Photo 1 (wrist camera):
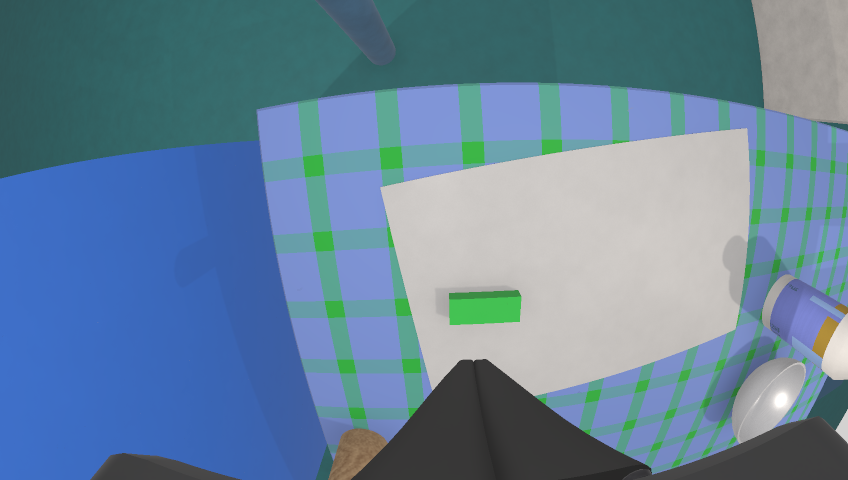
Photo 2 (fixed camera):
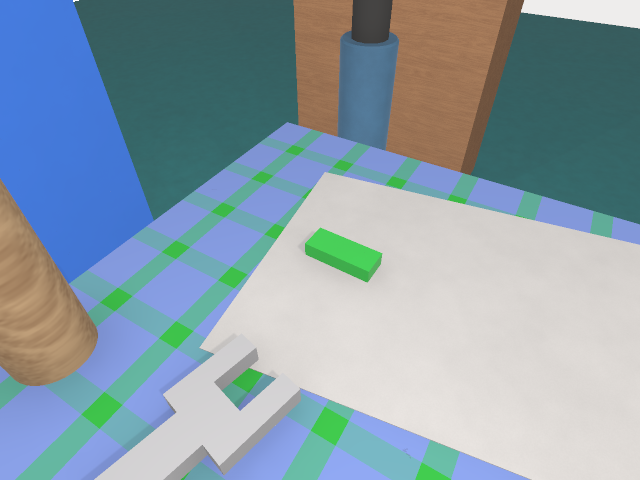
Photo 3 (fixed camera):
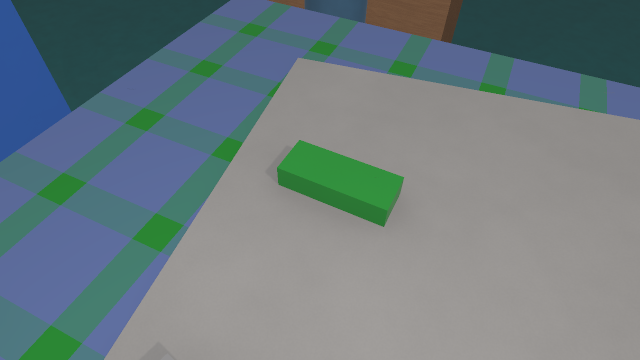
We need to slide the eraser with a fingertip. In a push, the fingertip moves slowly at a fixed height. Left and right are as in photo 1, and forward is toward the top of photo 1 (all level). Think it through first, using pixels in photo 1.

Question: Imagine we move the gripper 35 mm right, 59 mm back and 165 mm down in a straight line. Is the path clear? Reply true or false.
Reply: Path of the gripper's tip: (472, 368) to (494, 300)
Height above the table: 167 mm to 2 mm
After 168 mm, a finger hits the eraser at (494, 304).
Answer: false
